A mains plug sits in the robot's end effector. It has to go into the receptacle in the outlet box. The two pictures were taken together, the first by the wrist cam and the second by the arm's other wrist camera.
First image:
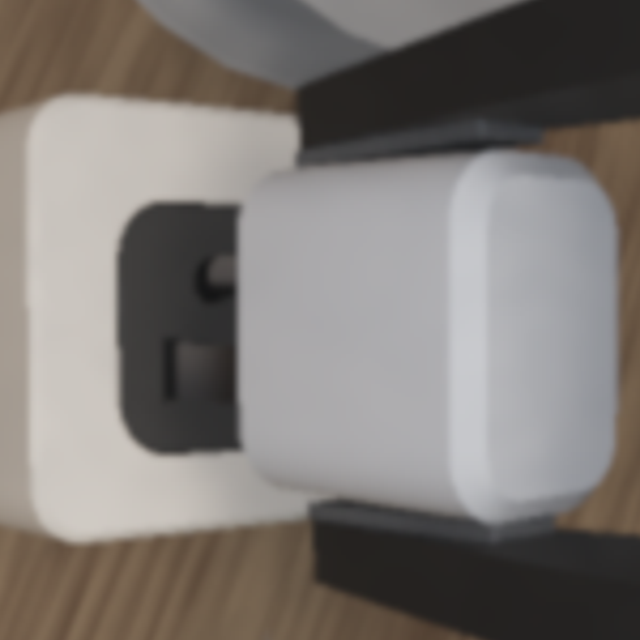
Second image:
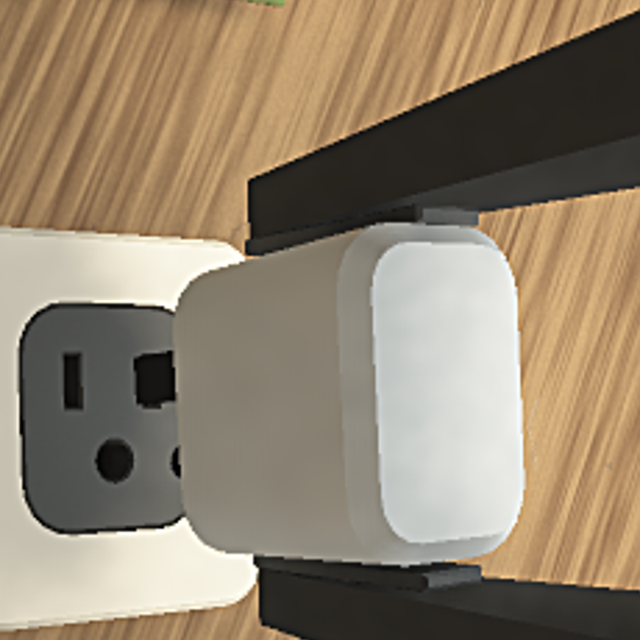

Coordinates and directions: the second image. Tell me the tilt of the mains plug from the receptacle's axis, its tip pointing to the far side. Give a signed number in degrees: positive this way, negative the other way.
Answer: 1
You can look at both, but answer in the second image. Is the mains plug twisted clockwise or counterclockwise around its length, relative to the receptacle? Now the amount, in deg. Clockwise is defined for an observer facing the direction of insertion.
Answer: Counterclockwise, 1°
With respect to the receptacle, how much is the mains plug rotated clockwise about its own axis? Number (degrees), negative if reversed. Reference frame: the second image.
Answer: -1
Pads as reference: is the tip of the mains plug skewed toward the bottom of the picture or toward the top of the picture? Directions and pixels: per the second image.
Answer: Down
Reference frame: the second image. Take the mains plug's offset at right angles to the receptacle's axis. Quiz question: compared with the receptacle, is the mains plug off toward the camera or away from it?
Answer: Away from it
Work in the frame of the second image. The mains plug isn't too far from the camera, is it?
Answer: Yes, it is.
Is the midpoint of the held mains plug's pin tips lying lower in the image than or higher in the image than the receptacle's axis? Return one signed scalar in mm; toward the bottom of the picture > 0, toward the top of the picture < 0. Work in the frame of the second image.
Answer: 0.5
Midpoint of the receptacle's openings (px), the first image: x=214, y=327
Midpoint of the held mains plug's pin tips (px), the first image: x=222, y=324
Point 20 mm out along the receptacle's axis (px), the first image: x=318, y=327
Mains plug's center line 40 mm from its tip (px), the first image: x=477, y=334
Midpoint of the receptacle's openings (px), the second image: x=113, y=418
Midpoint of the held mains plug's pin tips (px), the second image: x=180, y=418
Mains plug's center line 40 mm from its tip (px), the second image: x=384, y=398
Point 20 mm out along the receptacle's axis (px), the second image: x=196, y=413
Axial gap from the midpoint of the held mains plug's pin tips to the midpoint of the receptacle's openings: 8.8 mm
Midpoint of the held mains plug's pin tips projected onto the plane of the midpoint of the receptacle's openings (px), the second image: x=145, y=420
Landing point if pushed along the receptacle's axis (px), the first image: x=180, y=325
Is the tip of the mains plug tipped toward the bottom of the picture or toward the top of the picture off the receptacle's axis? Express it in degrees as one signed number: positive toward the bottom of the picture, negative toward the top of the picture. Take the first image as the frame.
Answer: -1
